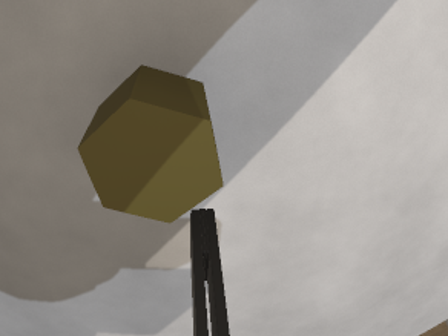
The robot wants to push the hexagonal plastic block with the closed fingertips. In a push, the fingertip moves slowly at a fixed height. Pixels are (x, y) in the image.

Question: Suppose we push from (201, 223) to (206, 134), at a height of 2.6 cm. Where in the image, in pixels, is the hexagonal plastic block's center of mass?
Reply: (154, 142)

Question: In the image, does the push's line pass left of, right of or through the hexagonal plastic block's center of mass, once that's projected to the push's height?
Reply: Right of it

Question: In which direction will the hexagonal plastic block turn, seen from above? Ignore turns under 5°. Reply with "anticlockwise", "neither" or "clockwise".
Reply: anticlockwise
